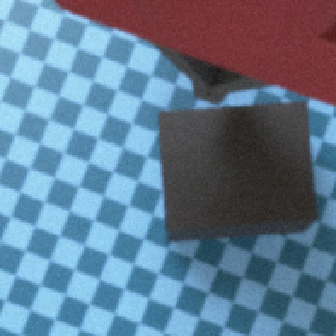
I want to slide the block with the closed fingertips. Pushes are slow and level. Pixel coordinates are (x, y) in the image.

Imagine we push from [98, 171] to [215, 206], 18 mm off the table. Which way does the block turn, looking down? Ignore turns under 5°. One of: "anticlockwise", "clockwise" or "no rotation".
anticlockwise
